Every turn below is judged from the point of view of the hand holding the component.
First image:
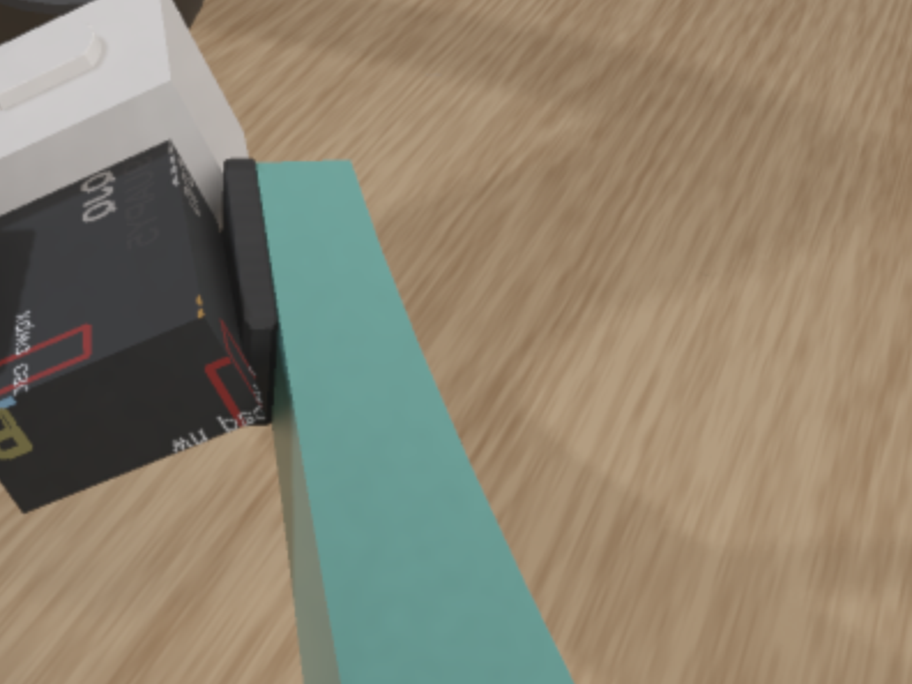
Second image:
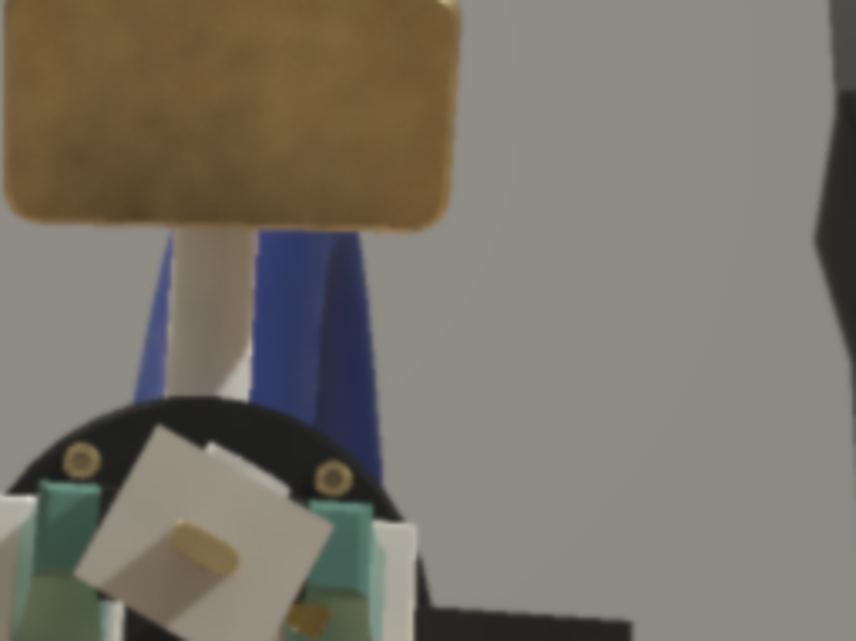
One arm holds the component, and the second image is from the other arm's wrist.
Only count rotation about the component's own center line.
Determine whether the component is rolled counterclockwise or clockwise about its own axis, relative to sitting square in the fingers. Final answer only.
Counterclockwise
